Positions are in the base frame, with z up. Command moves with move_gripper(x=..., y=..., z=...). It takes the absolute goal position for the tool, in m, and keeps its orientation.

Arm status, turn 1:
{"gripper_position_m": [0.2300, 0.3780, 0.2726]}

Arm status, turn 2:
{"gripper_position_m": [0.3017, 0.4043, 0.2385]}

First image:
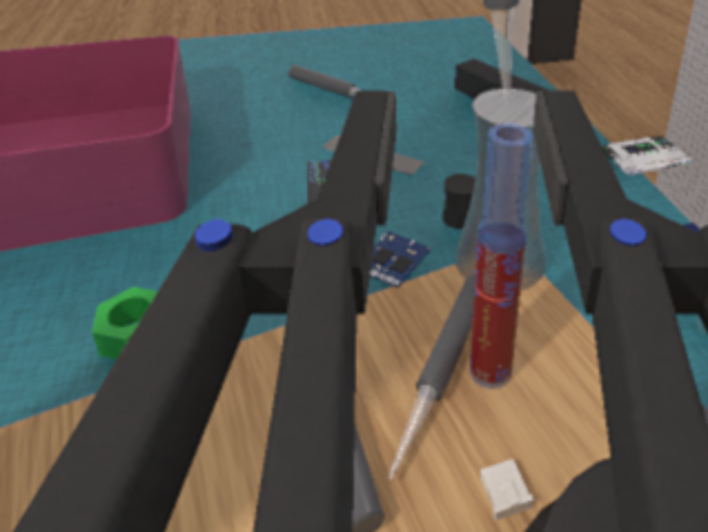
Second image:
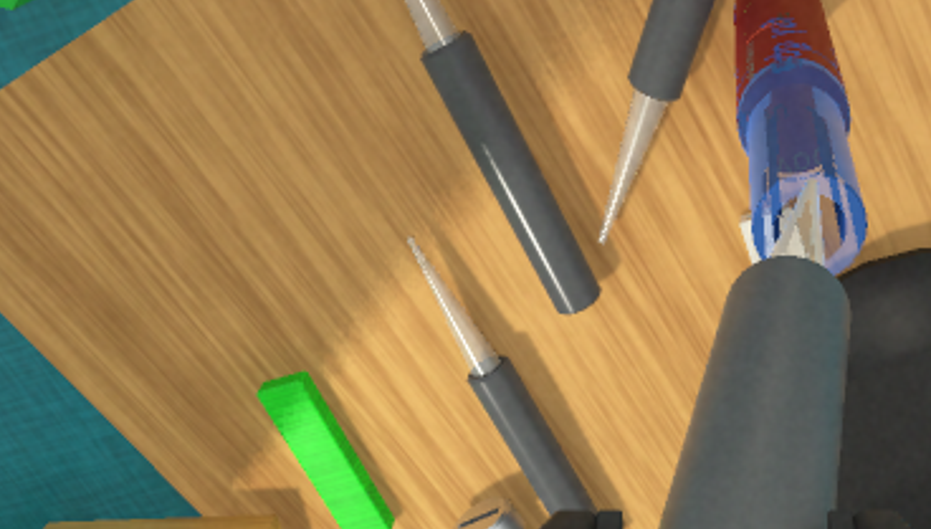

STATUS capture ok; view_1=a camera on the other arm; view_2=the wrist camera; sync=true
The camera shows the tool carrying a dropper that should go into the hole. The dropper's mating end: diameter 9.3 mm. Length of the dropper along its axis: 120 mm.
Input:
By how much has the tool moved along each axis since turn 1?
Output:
[0.0717, 0.0263, -0.0341]
